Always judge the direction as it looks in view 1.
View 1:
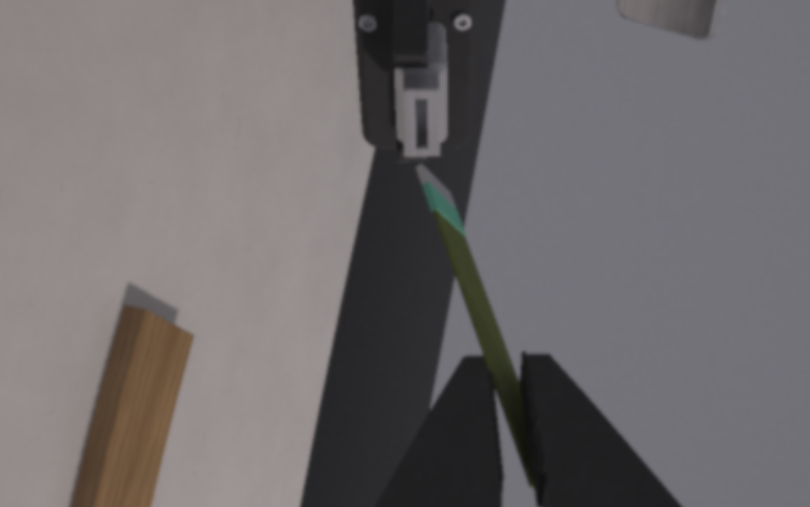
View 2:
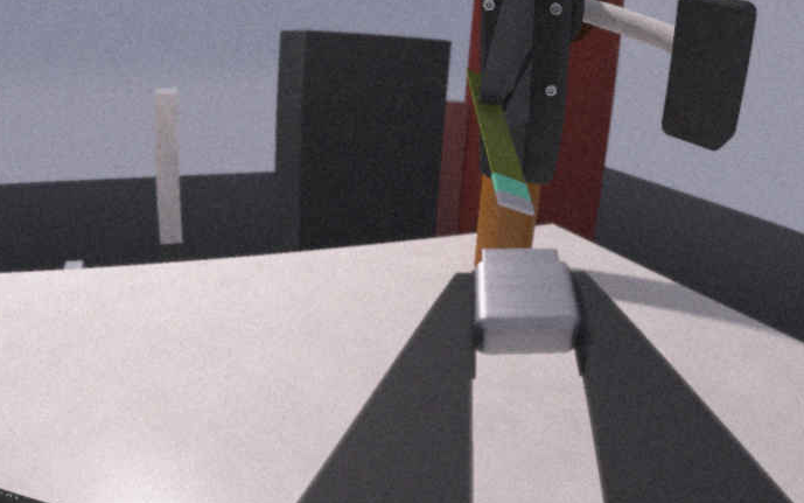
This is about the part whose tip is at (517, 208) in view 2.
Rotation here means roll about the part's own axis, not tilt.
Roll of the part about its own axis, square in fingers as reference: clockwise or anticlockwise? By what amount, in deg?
anticlockwise, 30°
